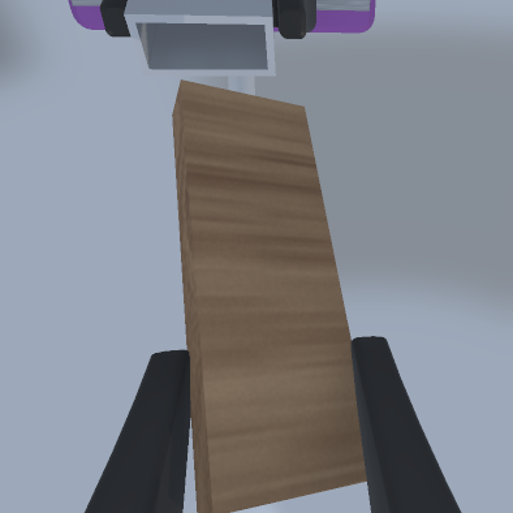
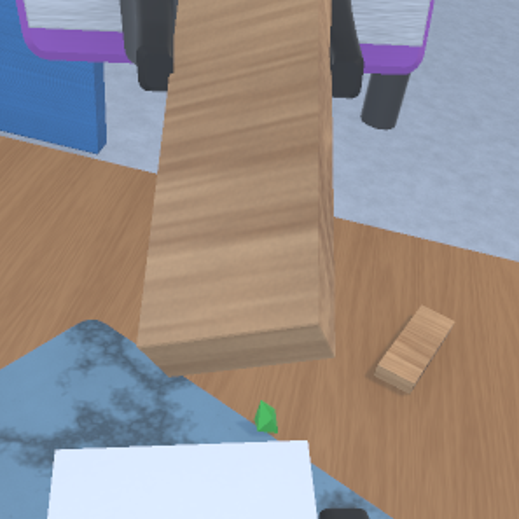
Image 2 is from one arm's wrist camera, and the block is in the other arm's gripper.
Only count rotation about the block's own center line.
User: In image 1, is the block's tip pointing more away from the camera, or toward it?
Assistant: away
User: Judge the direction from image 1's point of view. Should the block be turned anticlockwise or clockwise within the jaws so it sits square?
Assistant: anticlockwise
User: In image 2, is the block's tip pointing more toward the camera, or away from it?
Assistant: toward
